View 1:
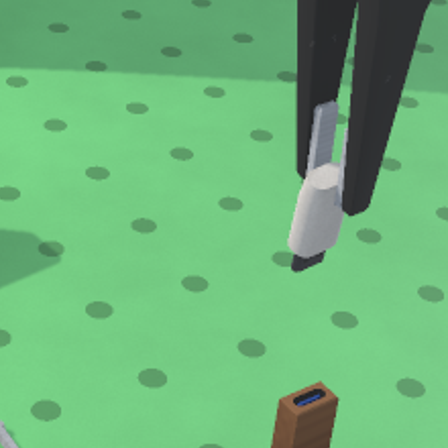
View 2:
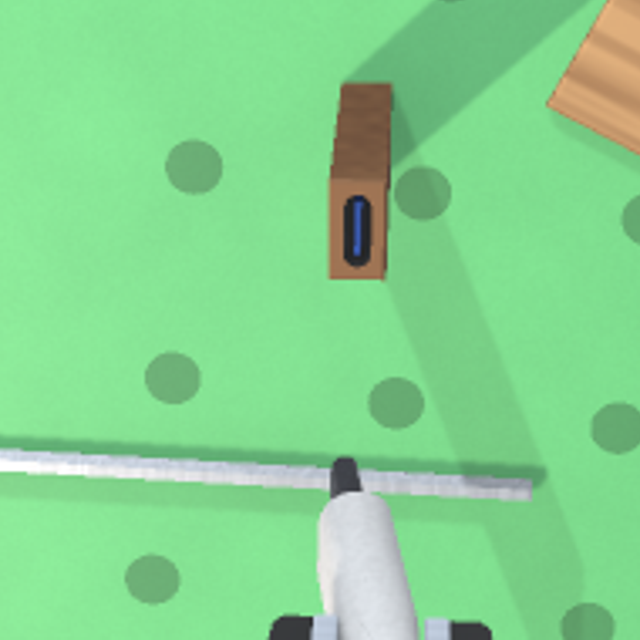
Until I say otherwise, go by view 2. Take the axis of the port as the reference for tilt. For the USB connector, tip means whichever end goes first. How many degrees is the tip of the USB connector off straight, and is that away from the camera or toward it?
6°, toward the camera

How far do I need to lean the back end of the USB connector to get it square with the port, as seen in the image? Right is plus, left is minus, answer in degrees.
-11°

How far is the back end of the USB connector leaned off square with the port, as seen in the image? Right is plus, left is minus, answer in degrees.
11°

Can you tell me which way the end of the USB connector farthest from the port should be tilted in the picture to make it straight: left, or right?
Left

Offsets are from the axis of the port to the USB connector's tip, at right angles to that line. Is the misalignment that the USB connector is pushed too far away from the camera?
Yes
